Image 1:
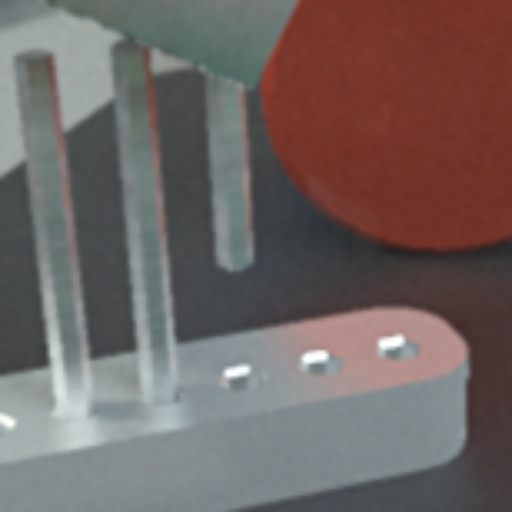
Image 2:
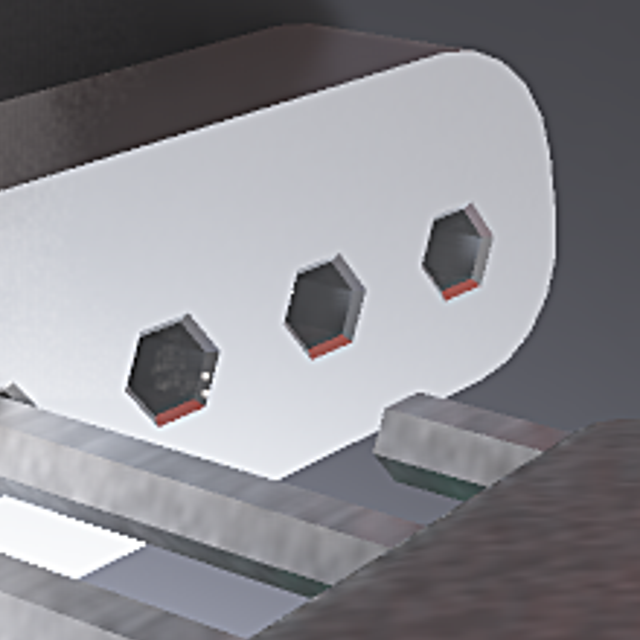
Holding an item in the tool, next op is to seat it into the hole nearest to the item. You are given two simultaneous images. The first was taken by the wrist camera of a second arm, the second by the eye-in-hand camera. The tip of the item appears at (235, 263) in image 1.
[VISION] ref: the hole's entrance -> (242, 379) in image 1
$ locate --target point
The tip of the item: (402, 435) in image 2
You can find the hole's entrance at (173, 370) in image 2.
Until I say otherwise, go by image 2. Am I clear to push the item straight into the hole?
Yes. It's lined up and straight, so guide it straight in.
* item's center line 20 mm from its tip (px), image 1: (226, 113)
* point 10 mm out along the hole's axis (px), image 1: (238, 311)
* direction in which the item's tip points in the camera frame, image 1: [0.04, 0.90, 0.44]
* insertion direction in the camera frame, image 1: [0.04, 0.90, 0.44]
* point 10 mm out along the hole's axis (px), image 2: (305, 407)
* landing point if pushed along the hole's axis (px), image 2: (173, 371)
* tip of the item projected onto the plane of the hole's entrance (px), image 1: (242, 379)
